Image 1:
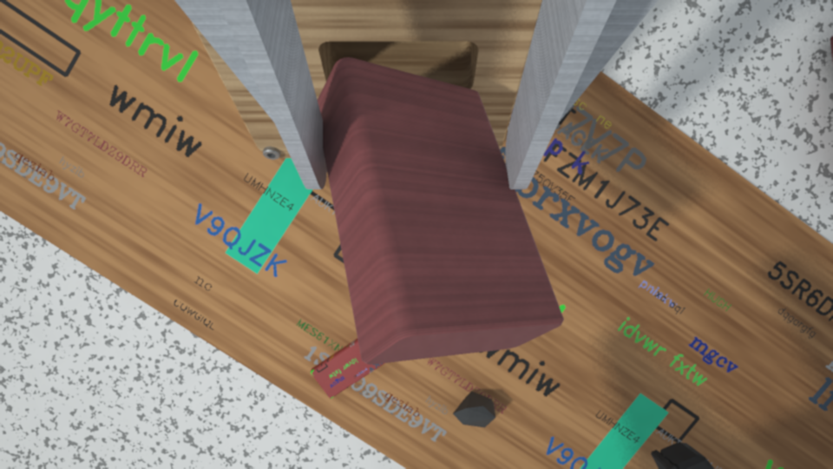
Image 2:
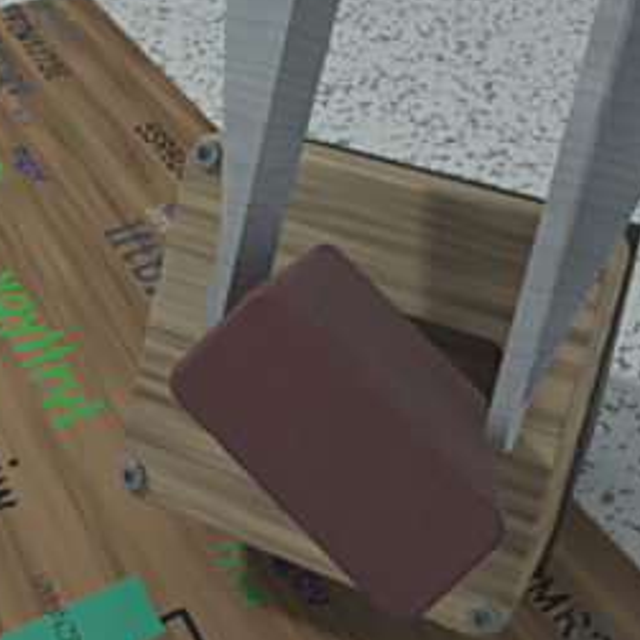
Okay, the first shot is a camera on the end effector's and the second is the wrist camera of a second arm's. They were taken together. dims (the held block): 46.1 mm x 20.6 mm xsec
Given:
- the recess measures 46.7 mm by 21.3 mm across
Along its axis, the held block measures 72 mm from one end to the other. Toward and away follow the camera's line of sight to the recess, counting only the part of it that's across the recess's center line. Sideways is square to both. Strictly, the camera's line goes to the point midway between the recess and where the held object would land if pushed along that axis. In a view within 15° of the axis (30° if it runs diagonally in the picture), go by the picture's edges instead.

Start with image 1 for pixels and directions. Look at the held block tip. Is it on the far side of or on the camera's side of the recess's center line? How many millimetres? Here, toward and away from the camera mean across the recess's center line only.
camera's side, 3 mm
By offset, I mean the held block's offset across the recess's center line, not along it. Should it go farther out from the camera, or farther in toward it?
Farther out from the camera, 3 mm.
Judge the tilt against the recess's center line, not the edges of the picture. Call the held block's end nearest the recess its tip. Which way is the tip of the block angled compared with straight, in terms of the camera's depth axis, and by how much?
Away from the camera, 2°
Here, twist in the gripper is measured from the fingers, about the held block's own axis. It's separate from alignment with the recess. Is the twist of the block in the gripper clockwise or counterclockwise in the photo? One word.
clockwise
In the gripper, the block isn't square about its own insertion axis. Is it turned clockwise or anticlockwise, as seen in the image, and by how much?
clockwise, 30°
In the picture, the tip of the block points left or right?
left
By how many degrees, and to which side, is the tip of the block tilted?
13° to the left
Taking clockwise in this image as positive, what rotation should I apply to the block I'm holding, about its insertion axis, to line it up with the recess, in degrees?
-30°
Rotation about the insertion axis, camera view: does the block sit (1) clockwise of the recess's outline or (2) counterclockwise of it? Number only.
1
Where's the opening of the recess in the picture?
(399, 68)
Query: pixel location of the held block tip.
(400, 98)
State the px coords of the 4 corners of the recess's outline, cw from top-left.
(316, 41), (480, 41), (472, 92), (328, 92)
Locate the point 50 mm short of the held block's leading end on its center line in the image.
(443, 254)
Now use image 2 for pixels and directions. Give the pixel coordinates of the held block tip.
(372, 355)
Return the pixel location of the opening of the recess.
(386, 359)
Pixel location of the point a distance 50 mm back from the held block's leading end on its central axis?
(349, 415)
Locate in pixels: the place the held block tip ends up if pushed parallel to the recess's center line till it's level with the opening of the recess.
(392, 346)
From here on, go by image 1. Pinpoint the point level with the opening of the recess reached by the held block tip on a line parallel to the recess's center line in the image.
(400, 60)
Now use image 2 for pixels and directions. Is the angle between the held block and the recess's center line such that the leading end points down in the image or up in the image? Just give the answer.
up
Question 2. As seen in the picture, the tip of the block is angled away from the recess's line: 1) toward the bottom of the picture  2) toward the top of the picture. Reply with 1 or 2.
2
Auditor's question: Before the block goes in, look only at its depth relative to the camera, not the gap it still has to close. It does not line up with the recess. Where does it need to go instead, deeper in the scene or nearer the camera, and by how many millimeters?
Deeper in the scene, 2 mm
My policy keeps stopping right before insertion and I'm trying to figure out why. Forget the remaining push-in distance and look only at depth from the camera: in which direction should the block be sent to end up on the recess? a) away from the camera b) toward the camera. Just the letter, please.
a
